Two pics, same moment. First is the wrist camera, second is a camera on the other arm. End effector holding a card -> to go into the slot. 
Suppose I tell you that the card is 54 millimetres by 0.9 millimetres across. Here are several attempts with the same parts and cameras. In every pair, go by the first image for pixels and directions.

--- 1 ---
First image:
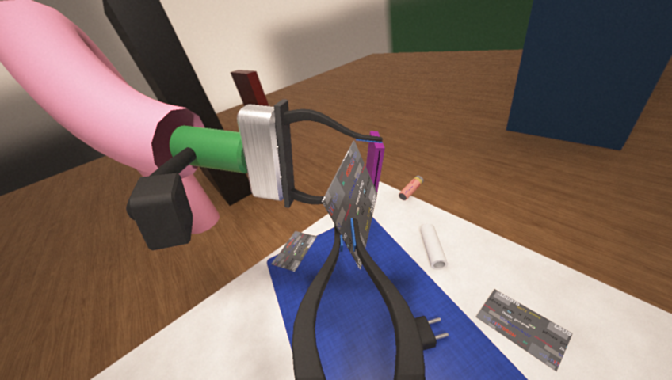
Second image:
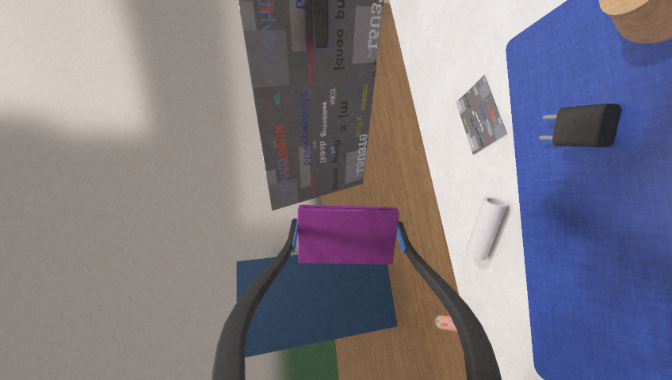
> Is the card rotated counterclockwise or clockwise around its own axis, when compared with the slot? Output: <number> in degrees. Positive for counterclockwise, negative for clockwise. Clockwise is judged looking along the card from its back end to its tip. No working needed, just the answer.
28

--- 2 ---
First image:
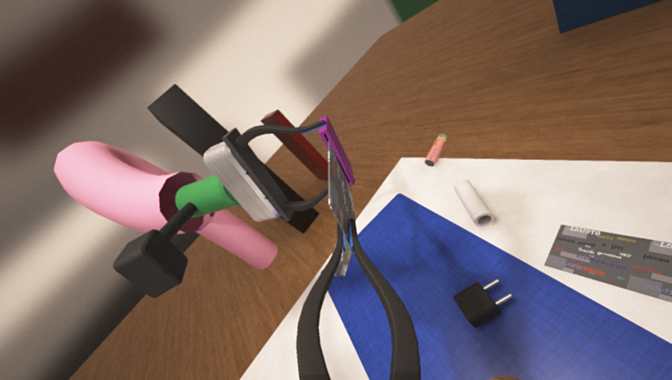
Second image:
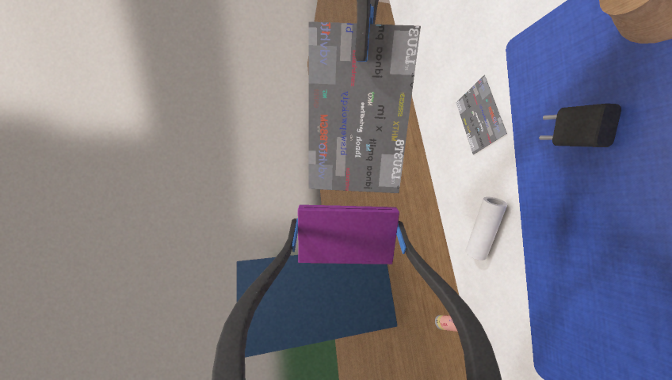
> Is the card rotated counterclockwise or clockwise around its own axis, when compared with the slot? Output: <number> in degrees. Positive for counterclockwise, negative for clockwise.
-4

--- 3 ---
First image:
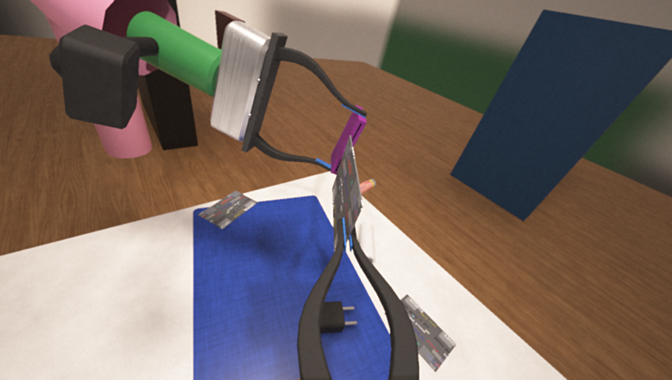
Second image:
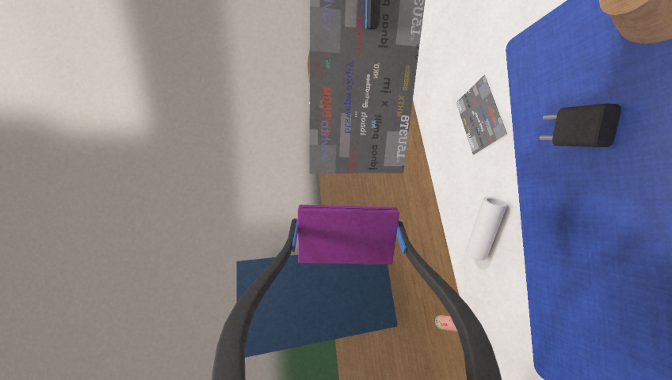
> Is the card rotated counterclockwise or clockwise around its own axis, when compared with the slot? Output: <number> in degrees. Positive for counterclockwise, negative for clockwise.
9

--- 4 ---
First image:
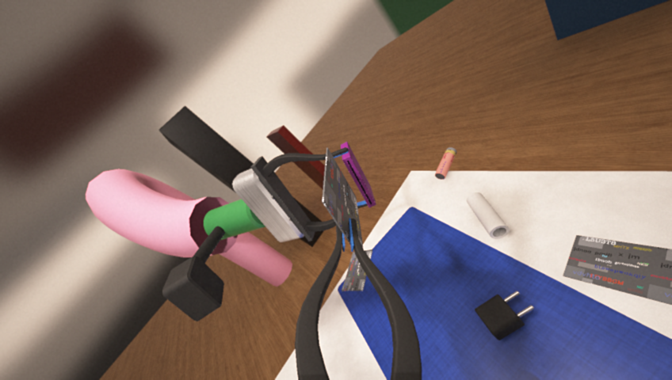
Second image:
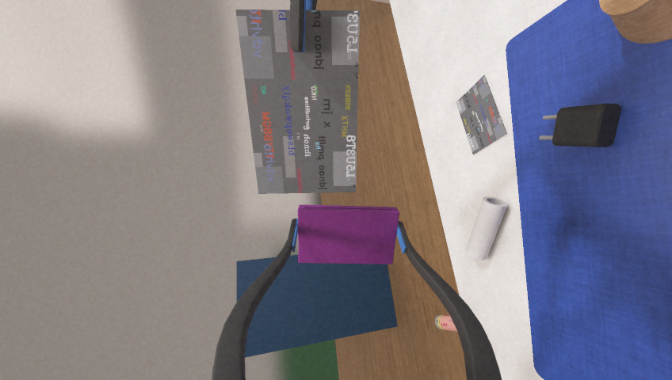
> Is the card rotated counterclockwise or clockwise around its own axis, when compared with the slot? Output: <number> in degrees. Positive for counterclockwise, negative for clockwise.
0

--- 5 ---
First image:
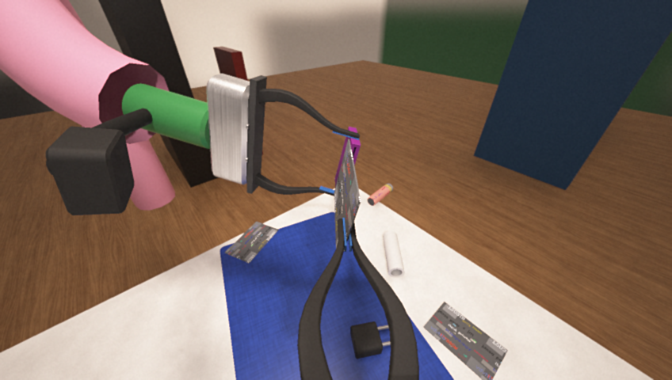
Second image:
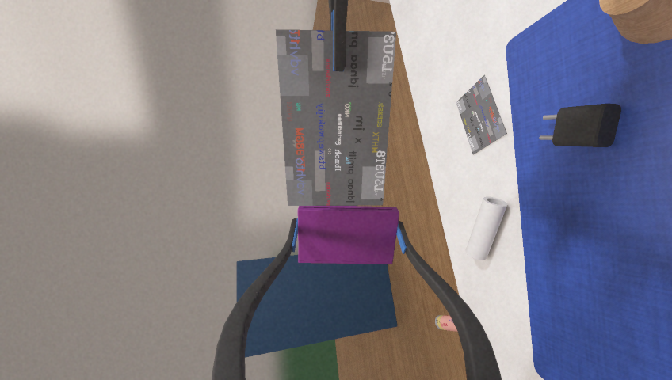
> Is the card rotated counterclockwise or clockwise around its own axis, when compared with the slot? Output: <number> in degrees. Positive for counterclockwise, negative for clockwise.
0

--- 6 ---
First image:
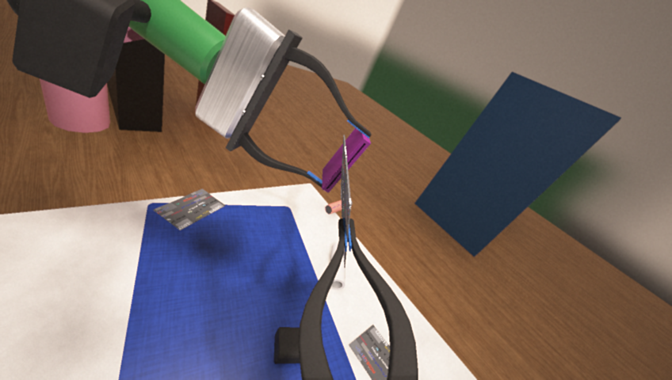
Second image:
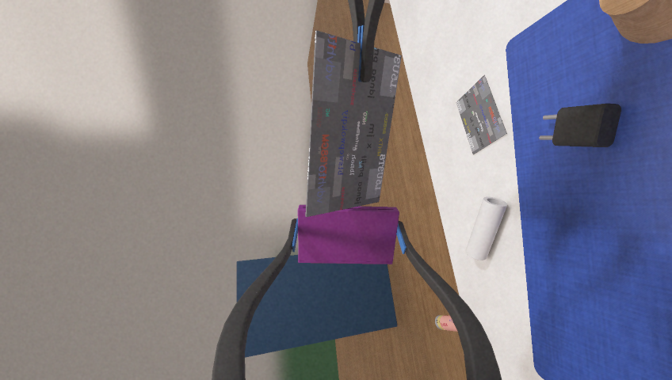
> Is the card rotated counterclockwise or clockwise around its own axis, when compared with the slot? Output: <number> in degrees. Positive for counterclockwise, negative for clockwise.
34
